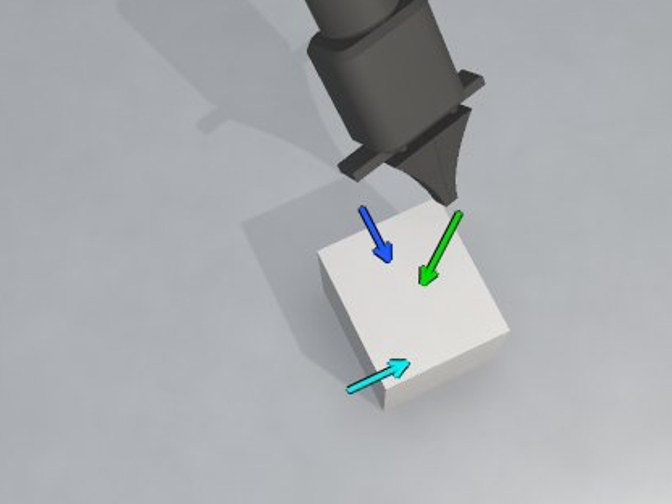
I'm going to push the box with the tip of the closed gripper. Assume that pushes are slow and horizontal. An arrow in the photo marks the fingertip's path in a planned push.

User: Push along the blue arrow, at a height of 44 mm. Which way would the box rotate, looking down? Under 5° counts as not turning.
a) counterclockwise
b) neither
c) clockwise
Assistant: b
